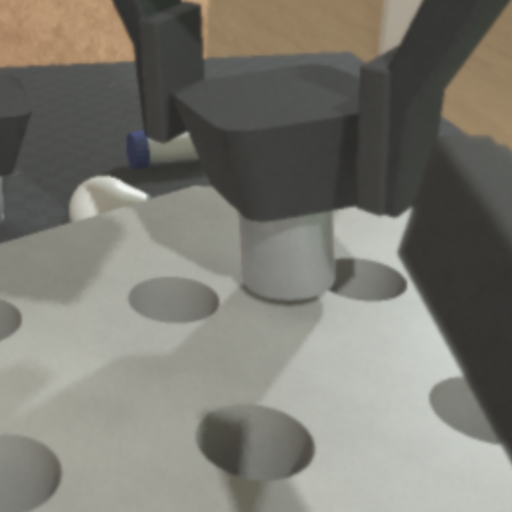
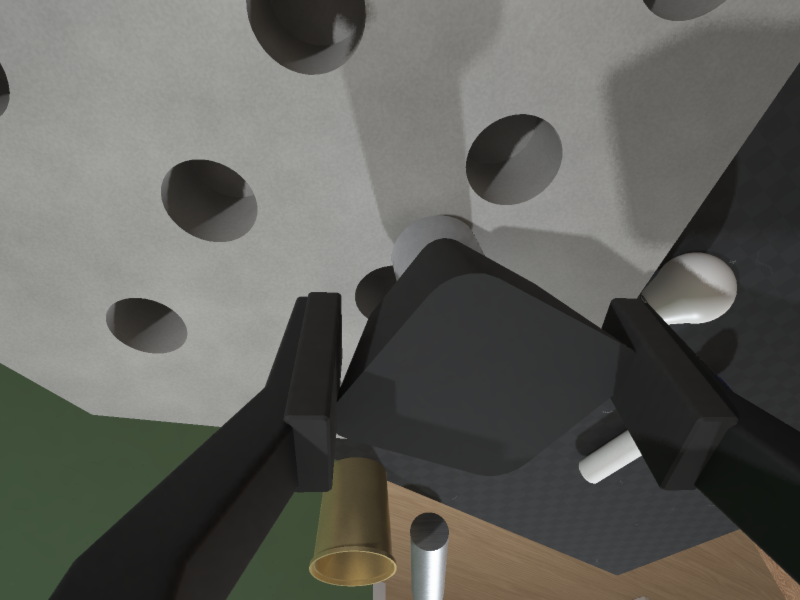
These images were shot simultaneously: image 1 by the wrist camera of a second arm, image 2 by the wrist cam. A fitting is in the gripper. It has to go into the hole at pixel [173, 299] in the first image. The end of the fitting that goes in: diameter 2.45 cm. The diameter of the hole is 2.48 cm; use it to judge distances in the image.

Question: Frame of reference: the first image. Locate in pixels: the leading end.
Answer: [288, 280]
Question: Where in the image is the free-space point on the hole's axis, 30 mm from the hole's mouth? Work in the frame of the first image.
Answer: [175, 198]
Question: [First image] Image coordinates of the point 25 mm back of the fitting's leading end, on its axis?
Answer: [284, 194]
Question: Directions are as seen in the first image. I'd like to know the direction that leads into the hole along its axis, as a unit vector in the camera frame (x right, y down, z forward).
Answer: [0.03, 0.94, 0.35]
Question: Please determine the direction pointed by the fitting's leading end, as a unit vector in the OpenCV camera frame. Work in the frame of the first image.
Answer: [0.12, 0.95, 0.28]
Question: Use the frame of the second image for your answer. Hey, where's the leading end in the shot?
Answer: [433, 251]
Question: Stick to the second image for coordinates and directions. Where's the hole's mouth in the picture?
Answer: [513, 162]
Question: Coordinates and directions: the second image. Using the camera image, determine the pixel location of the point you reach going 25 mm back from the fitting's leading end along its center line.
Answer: [454, 307]
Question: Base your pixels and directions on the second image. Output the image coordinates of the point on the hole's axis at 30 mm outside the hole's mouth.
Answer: [544, 224]
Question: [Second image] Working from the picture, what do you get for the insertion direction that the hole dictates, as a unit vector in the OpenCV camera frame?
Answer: [-0.04, -0.65, 0.76]
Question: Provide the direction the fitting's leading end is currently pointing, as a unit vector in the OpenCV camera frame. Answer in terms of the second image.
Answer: [-0.15, -0.63, 0.76]
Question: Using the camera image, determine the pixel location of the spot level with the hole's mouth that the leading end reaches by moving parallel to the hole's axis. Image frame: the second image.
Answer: [432, 245]
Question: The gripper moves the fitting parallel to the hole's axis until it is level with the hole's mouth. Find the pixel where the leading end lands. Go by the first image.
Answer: [287, 290]
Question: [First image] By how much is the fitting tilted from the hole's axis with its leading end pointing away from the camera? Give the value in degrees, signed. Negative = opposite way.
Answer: -3
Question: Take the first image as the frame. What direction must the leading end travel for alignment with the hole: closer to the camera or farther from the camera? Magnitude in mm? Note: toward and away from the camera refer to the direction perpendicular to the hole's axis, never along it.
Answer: 10 mm closer
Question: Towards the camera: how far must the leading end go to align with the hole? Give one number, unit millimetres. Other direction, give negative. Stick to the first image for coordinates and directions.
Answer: 10
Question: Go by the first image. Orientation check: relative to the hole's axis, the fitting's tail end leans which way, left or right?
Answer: left
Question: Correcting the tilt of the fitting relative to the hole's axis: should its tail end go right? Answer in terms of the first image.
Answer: yes
